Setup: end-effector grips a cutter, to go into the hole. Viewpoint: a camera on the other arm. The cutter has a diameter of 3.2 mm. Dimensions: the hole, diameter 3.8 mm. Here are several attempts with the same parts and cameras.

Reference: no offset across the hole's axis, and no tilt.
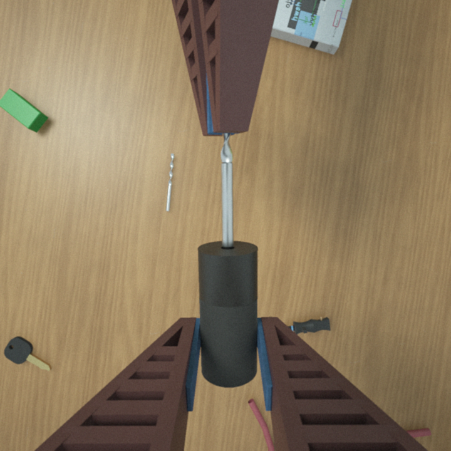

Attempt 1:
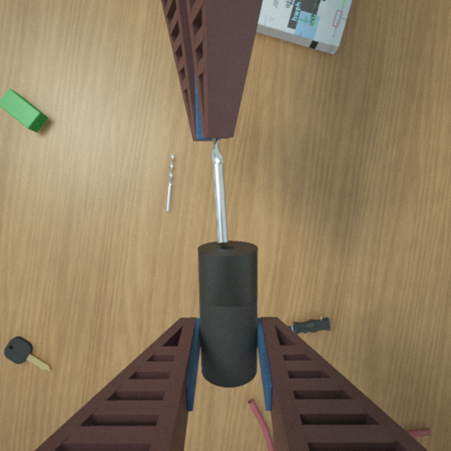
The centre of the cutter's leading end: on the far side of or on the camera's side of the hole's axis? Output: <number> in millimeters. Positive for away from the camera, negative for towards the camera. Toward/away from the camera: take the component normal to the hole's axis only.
3
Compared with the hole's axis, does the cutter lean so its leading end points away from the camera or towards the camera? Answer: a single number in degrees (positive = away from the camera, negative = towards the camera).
-11
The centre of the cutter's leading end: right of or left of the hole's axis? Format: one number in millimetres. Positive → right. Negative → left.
-1
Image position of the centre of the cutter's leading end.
(222,243)

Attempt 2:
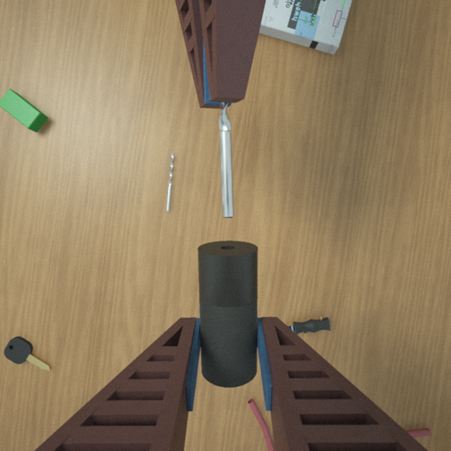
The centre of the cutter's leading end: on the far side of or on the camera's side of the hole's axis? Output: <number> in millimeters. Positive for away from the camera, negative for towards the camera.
0
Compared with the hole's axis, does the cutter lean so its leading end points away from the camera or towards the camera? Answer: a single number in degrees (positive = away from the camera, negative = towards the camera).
-5
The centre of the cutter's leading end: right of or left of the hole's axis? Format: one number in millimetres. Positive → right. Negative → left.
0
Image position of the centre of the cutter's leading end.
(228,217)
